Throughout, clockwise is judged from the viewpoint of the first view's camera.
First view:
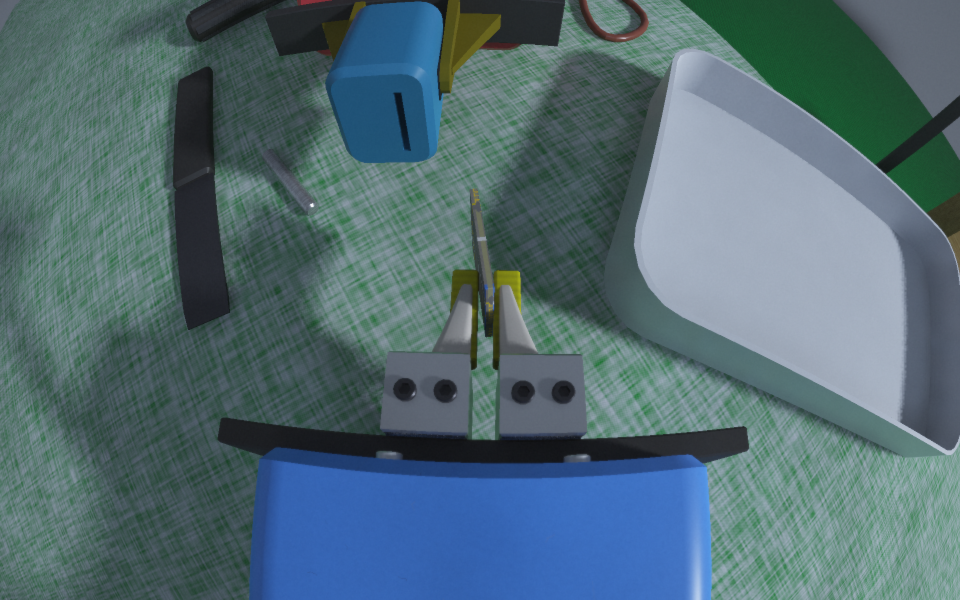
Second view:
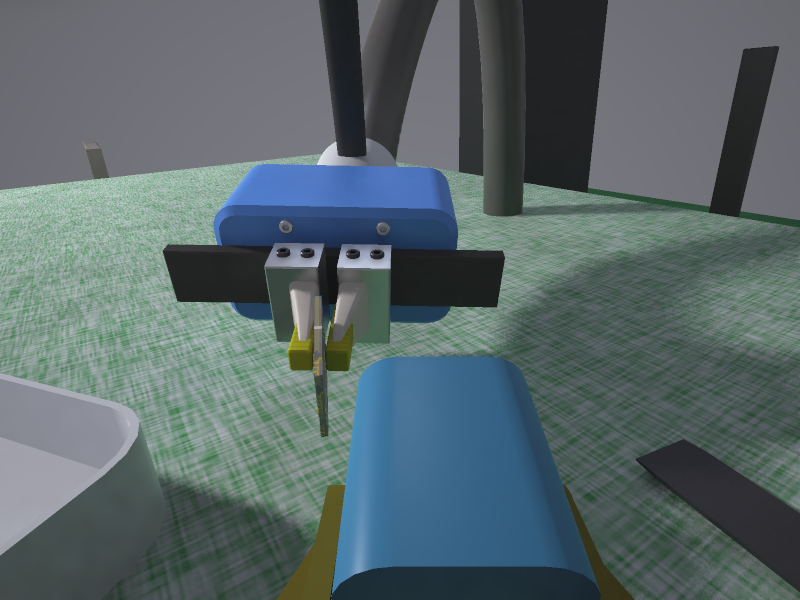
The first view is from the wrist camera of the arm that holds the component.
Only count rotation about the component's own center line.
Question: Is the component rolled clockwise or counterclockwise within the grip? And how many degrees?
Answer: counterclockwise, 1°
